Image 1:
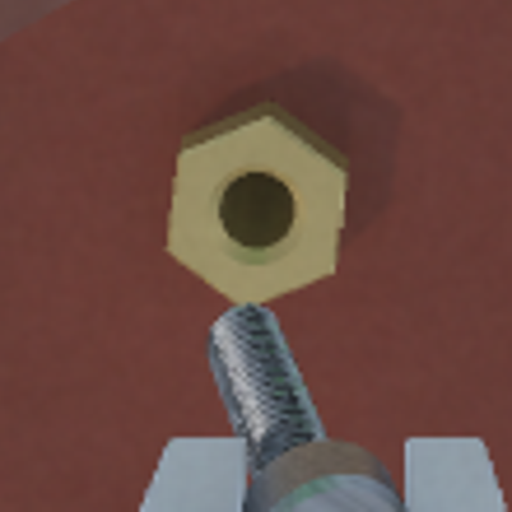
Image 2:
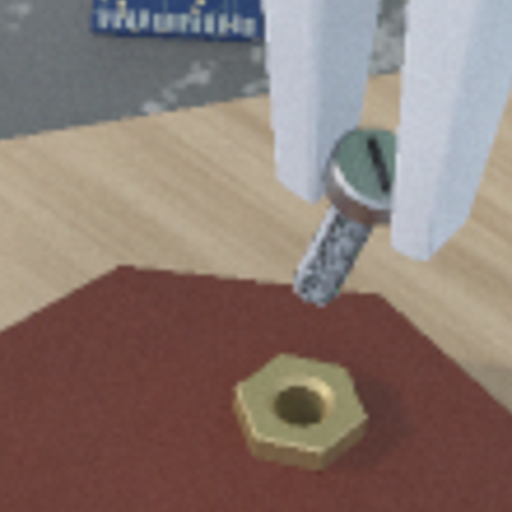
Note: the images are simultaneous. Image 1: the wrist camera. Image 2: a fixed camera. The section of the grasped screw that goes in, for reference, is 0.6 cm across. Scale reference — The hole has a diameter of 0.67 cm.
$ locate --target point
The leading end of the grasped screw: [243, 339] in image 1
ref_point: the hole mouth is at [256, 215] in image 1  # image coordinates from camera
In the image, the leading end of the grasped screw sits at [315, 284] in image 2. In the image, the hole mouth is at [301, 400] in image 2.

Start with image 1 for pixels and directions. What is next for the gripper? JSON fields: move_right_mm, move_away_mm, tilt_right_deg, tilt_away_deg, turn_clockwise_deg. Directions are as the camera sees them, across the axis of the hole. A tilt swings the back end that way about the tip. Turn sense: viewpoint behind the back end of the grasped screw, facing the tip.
{"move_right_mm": -0.1, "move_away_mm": 0.1, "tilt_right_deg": -16, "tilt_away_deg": -1, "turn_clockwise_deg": 0}
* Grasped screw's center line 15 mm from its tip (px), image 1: [288, 452]
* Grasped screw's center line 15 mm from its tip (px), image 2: [349, 221]
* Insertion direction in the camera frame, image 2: [-0.04, 0.73, 0.68]
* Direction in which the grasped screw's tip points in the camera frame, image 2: [-0.23, 0.56, 0.80]
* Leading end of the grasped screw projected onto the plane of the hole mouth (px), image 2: [302, 400]
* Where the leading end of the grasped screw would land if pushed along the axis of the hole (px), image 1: [258, 214]
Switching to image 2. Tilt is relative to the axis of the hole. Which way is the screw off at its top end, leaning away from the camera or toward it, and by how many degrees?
Toward the camera, 10°
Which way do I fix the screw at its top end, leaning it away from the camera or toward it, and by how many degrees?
Away from the camera, 10°
